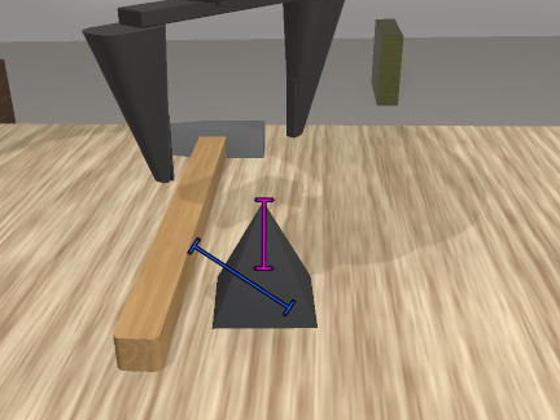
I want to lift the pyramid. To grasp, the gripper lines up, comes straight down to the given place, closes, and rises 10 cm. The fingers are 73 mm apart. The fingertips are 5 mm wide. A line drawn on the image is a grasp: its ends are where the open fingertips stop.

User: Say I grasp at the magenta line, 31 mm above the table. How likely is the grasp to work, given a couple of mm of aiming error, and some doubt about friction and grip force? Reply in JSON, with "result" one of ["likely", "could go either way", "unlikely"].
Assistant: {"result": "likely"}
